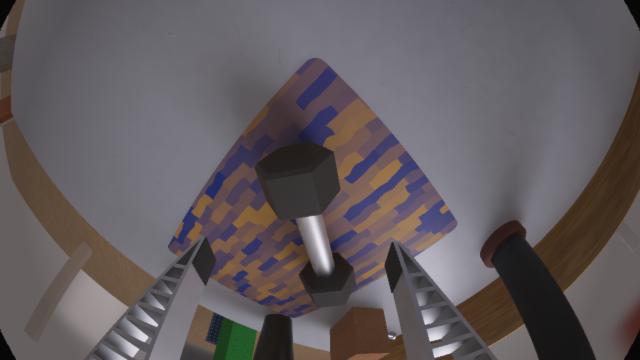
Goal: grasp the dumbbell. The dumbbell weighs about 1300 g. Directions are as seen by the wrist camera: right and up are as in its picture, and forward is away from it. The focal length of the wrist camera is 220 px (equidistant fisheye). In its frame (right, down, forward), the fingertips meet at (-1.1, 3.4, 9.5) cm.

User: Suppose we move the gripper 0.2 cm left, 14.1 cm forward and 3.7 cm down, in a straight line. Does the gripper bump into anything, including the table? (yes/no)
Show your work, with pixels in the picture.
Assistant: Path of the gripper's tip: (296, 255) to (308, 243)
Height above the table: 11.5 cm to 1.0 cm
Nothing is in the way.
Answer: no

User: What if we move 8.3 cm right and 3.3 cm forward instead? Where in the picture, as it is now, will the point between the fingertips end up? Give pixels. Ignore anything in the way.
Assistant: (431, 232)

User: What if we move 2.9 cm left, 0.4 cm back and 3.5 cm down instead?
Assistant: (240, 317)
